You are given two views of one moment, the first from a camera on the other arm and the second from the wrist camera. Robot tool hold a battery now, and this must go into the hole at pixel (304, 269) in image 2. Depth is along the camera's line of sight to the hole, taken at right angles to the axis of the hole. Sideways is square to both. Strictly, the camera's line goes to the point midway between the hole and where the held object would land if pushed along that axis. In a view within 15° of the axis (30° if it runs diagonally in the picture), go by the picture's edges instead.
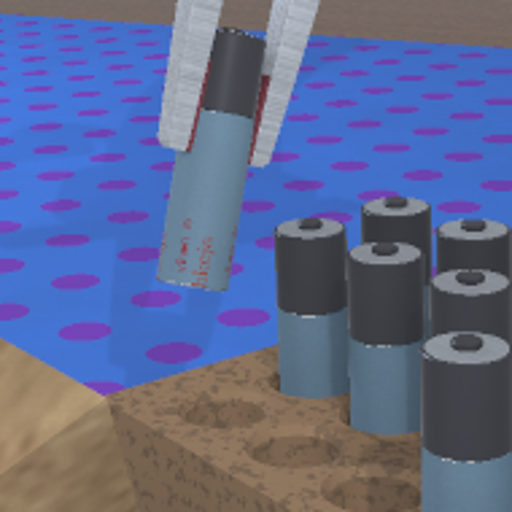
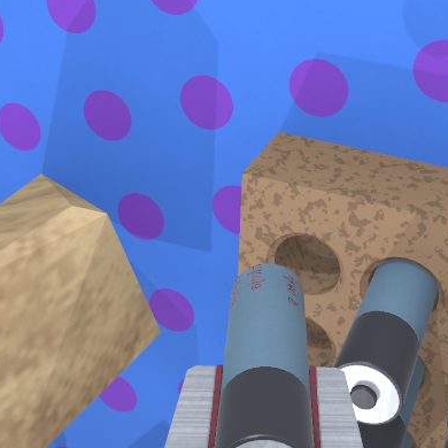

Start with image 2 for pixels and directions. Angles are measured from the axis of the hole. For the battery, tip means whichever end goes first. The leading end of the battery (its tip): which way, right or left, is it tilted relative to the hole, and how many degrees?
Left, 15°
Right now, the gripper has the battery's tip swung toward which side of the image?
Left
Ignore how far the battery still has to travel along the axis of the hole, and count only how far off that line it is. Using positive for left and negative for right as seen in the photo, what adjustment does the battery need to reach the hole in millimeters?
-4 mm
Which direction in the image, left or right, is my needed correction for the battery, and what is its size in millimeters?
Right, 4 mm
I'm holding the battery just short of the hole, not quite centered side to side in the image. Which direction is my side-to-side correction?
Rightward.
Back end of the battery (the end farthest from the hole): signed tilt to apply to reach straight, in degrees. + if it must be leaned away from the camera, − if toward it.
15°
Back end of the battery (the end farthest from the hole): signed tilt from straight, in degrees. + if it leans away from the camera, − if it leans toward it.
-15°
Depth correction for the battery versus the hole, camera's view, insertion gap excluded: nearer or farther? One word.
farther
